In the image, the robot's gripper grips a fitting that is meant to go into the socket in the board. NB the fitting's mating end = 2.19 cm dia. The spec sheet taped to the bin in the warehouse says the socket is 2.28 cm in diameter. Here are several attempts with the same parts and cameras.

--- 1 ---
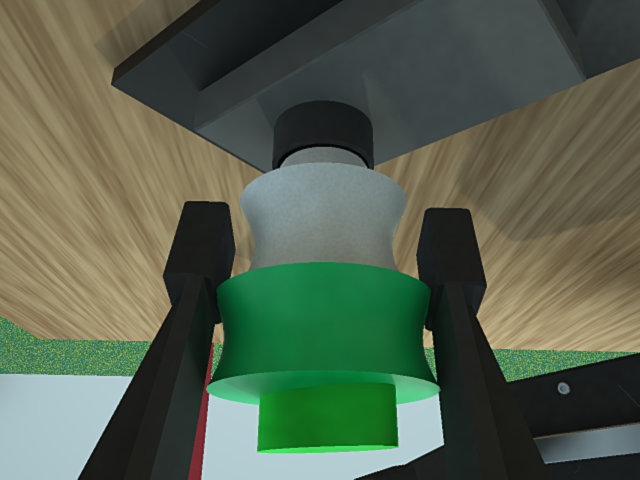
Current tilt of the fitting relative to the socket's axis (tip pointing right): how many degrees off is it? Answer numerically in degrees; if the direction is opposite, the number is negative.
-1

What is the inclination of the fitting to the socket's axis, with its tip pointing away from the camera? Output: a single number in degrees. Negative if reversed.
0

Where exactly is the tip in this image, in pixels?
(323, 170)

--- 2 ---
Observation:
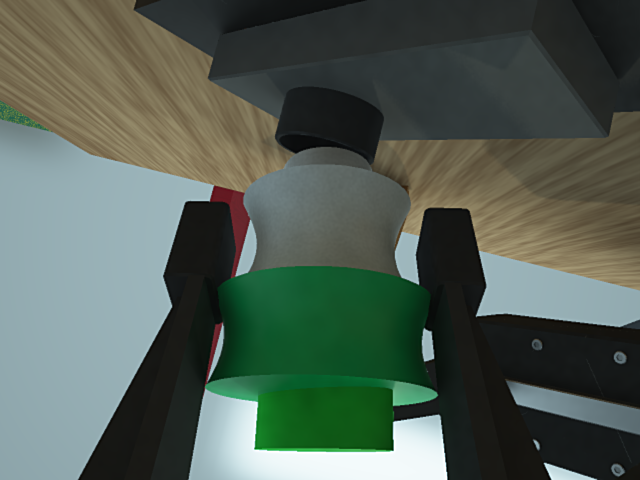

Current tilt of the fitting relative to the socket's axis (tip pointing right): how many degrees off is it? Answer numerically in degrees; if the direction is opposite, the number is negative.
-11

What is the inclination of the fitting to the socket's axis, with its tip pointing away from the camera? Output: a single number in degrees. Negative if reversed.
18

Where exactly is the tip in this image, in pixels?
(328, 170)

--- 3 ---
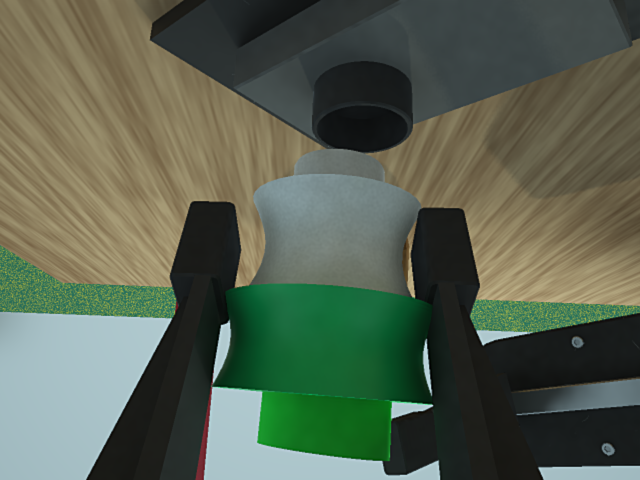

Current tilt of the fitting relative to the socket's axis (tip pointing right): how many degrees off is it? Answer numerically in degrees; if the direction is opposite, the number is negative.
3

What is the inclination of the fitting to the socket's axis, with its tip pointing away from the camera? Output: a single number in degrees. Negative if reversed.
-2

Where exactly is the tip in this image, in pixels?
(339, 167)

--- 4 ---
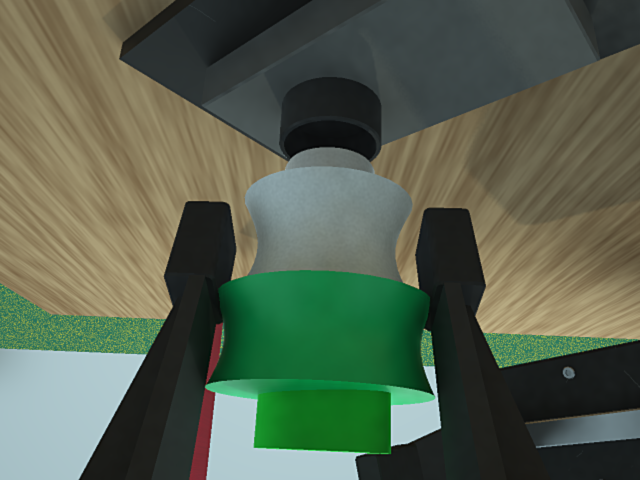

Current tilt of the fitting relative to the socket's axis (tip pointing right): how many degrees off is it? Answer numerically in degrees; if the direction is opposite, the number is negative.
1

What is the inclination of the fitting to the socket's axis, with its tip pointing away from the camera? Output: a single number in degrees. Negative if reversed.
-1

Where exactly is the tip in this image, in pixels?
(329, 169)

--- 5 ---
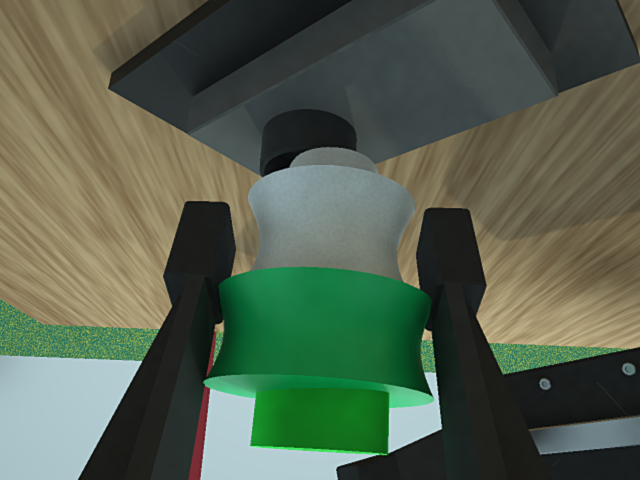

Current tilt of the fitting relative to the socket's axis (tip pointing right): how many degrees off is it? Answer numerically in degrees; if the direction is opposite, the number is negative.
2

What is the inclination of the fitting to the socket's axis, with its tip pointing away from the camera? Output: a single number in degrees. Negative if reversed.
-1

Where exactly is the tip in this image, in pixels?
(333, 170)
